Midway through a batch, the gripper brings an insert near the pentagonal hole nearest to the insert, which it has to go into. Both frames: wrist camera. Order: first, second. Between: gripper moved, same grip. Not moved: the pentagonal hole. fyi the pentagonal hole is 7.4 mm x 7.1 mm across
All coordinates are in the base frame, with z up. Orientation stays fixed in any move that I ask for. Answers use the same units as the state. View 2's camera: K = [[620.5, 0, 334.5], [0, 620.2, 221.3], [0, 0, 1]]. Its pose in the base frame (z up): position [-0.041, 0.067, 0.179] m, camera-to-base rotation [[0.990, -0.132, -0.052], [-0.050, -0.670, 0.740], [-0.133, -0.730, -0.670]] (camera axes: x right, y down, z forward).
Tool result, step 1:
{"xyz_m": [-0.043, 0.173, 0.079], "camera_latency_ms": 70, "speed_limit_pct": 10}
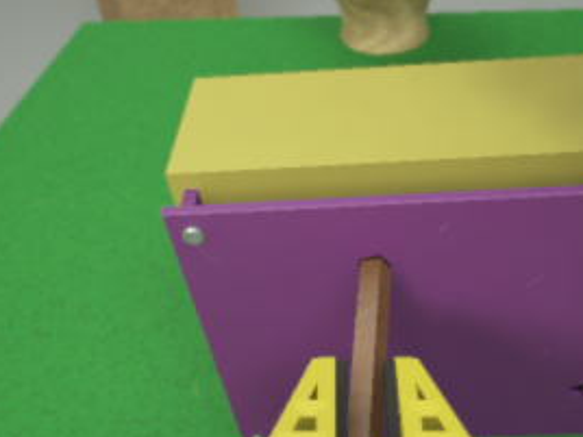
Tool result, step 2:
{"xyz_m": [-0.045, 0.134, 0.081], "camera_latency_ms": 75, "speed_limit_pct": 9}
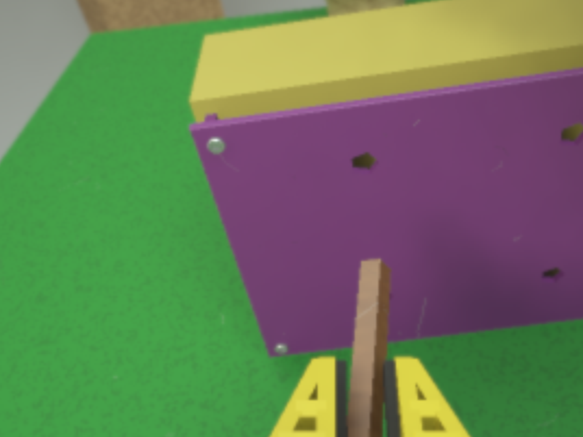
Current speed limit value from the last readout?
9%
